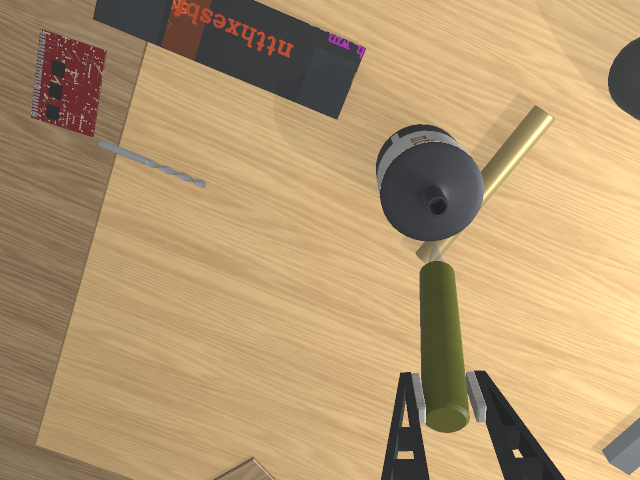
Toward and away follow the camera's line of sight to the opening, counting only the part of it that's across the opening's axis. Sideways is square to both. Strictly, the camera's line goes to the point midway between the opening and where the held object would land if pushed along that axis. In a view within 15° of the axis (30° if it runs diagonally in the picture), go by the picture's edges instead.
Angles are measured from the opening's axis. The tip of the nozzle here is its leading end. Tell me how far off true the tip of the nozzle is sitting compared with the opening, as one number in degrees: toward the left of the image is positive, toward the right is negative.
-10°
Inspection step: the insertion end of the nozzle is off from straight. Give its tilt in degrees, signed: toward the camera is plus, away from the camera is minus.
10°
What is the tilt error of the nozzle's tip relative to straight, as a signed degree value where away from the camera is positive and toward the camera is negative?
-10°
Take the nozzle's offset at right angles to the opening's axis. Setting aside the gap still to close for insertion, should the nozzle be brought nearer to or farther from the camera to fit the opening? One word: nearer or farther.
farther
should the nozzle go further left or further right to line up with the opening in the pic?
further right
